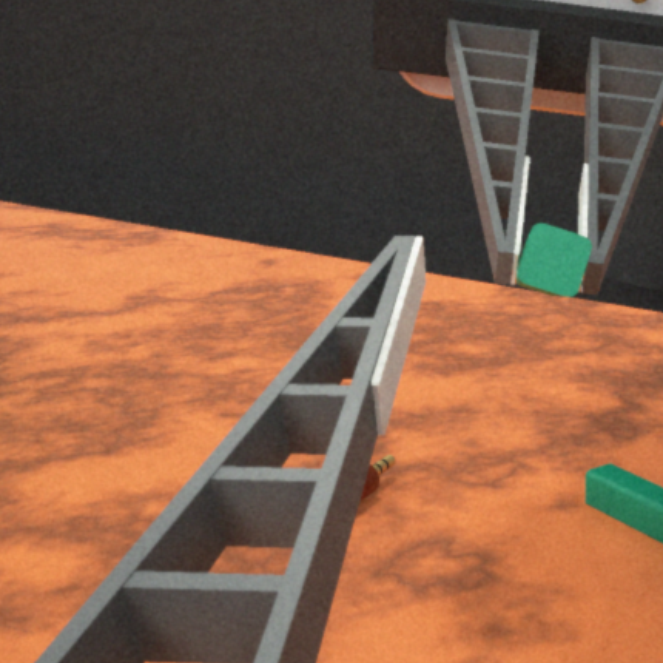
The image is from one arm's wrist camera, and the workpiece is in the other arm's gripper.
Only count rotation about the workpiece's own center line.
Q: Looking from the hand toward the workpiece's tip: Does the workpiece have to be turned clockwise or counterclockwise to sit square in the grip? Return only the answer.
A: Clockwise
